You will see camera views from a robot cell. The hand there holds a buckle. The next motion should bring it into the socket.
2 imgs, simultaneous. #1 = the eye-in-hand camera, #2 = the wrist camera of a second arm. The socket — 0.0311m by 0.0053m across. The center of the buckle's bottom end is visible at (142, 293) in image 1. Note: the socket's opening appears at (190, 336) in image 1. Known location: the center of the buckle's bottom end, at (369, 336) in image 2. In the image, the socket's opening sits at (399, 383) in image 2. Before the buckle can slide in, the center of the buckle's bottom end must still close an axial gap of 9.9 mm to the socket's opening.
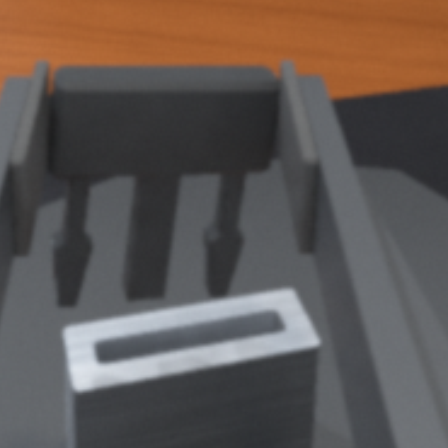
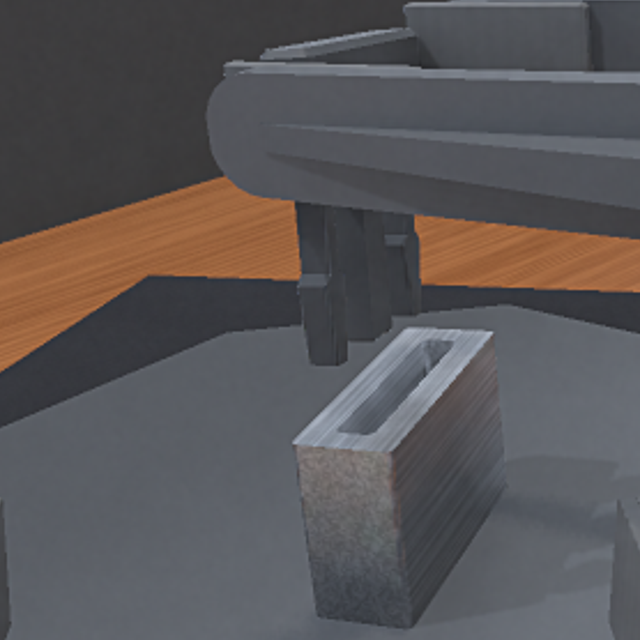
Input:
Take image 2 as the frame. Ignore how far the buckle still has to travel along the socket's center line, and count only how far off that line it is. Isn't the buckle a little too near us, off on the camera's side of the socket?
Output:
Yes
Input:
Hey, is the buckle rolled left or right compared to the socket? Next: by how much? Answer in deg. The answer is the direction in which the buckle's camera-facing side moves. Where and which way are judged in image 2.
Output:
0°
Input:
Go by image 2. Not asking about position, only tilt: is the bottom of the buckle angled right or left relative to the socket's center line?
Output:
left
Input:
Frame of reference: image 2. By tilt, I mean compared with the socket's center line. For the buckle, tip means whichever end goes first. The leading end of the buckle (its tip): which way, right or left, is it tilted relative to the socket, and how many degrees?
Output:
Left, 2°
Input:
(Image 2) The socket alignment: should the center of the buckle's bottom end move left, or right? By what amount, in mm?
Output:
right, 3.3 mm
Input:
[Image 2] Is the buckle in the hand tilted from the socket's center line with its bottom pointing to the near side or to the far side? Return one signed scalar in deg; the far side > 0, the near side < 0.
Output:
-7
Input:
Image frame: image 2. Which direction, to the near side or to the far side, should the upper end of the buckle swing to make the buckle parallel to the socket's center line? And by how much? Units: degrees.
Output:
near side, 7°
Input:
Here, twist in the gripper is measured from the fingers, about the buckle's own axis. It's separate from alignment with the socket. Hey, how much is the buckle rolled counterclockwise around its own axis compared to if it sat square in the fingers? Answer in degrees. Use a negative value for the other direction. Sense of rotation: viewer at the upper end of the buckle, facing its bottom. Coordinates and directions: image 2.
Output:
+13
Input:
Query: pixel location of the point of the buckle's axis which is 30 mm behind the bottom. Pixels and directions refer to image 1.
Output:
(165, 119)
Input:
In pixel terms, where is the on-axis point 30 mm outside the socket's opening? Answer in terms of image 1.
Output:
(193, 174)
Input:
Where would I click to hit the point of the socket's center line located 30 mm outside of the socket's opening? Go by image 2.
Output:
(375, 166)
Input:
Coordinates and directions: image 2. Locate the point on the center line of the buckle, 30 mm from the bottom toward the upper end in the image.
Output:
(348, 99)
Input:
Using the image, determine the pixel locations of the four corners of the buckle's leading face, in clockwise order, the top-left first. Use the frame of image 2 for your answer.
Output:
(308, 365), (395, 311), (423, 311), (339, 366)
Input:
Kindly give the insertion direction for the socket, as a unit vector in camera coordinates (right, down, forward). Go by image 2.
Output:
[0.11, 0.95, 0.30]
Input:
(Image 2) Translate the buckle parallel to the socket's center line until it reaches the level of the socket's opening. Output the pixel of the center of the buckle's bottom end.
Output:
(377, 408)
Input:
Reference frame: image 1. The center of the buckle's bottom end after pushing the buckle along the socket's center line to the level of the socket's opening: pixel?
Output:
(142, 345)
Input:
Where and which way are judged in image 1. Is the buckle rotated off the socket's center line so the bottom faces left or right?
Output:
left
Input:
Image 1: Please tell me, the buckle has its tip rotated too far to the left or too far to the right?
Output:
Too far to the left.
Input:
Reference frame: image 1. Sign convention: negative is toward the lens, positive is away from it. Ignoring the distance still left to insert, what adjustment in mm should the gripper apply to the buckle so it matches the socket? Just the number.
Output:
1.8
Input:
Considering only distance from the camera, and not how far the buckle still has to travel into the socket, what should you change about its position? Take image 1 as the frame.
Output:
Move it farther from the camera
